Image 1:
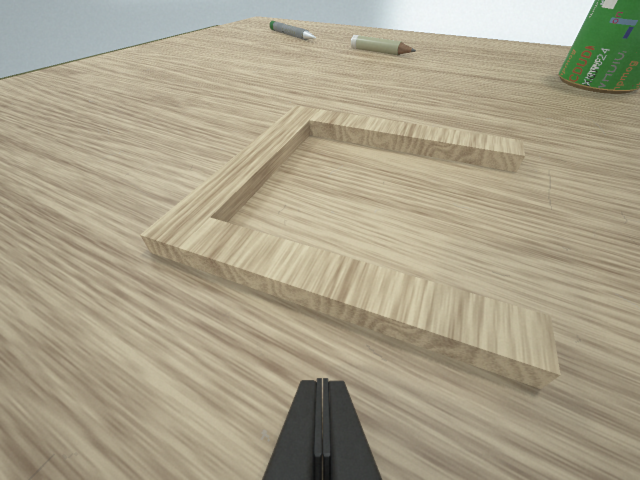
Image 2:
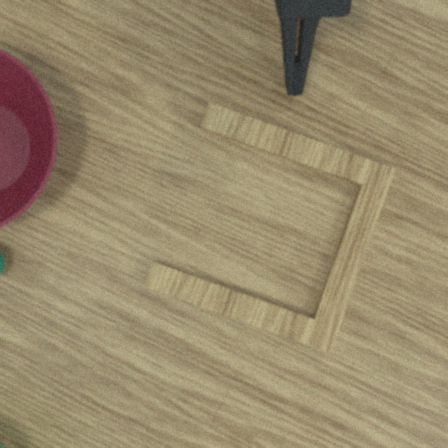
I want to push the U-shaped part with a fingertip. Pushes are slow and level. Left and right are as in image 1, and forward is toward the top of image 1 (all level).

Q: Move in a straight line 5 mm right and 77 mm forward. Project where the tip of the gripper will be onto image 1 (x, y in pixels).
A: (331, 233)

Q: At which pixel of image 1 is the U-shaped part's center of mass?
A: (334, 180)

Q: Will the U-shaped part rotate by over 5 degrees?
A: No

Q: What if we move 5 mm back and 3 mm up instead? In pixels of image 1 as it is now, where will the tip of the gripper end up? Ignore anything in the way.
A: (322, 421)

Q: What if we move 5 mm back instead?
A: (322, 424)
